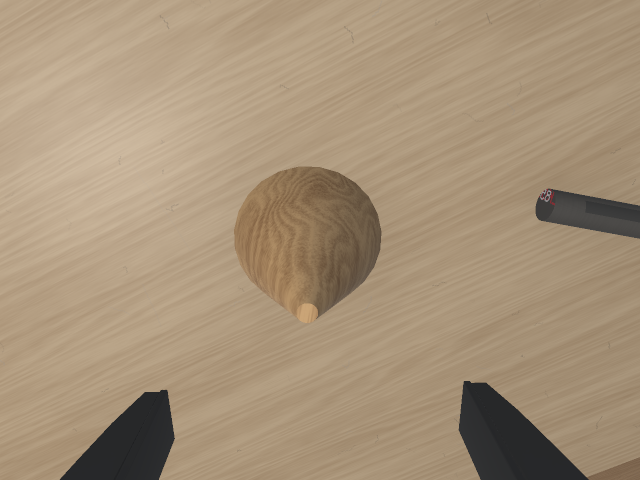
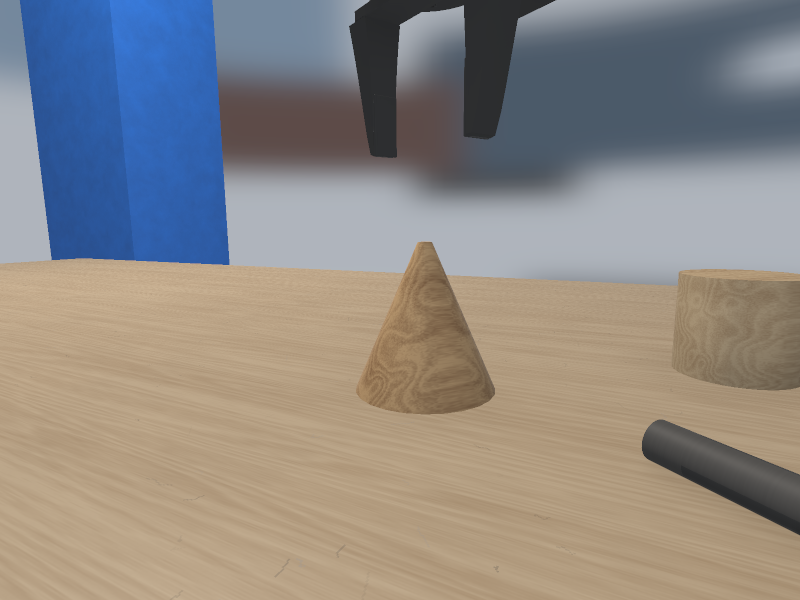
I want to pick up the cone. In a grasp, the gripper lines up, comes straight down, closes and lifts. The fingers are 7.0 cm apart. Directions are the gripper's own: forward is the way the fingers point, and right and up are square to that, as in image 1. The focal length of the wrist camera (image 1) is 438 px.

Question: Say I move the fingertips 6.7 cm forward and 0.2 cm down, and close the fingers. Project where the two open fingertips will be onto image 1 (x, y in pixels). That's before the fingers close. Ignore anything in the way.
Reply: (223, 297) and (403, 292)

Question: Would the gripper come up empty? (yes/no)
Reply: no

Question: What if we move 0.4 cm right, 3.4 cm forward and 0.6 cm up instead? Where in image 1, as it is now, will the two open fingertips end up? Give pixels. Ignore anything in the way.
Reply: (216, 321) and (441, 315)
